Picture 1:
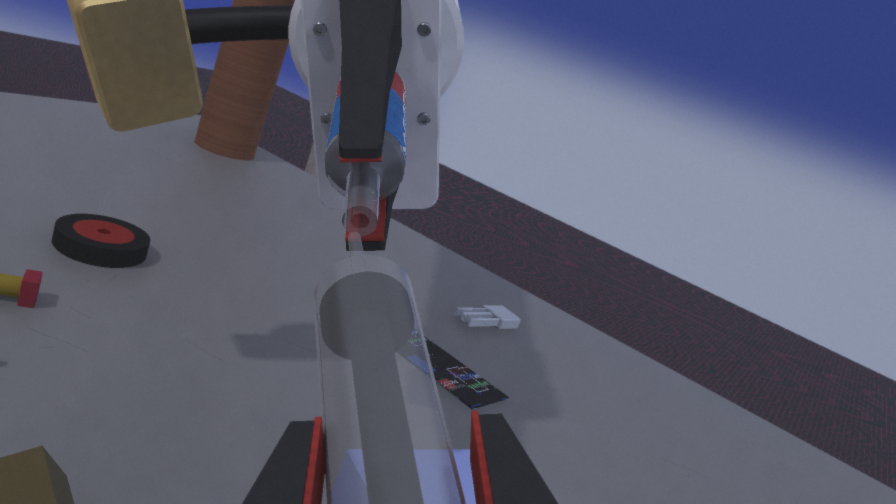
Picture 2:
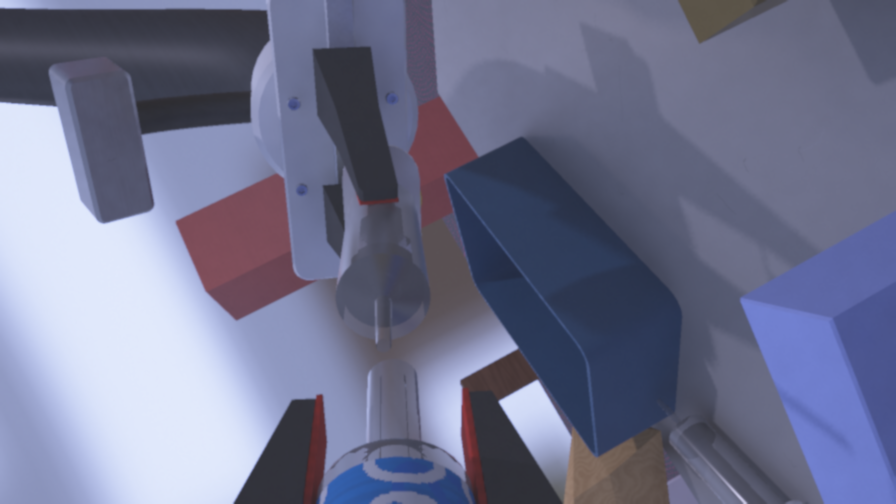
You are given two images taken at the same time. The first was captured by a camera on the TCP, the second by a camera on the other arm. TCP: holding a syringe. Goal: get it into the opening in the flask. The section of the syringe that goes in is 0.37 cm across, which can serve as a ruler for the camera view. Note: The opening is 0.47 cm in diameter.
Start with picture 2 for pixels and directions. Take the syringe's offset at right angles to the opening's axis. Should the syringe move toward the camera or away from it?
away
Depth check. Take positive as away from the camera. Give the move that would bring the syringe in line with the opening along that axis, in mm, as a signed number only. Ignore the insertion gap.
+1
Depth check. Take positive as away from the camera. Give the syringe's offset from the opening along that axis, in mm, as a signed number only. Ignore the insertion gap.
-1
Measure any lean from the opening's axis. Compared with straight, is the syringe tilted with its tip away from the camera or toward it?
It's tilted with its tip toward the camera.
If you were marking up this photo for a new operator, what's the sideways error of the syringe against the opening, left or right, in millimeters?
Left, 2 mm
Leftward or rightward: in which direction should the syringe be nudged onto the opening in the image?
Rightward
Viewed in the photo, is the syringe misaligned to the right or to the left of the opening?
Left
